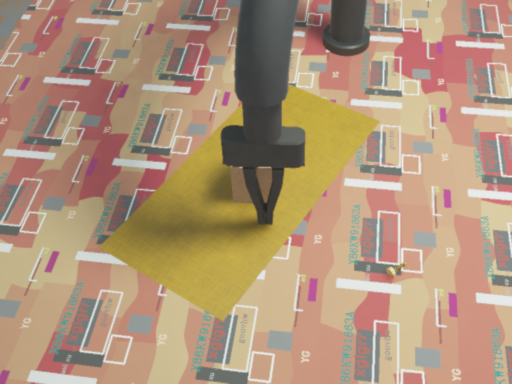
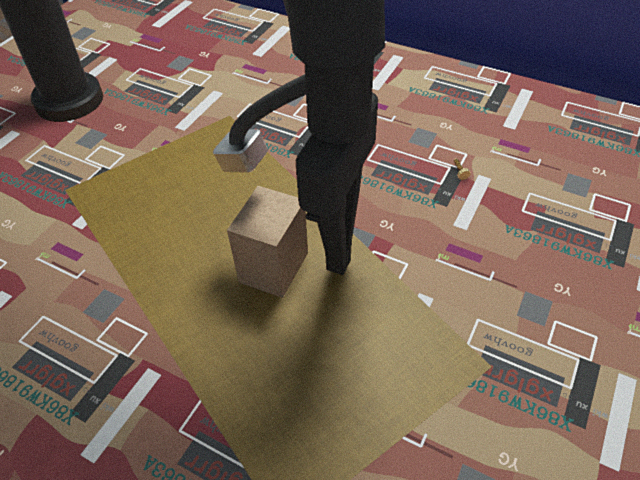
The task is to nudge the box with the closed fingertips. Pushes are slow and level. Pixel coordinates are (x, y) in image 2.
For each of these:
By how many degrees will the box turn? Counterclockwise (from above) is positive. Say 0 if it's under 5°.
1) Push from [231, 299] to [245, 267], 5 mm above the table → -34
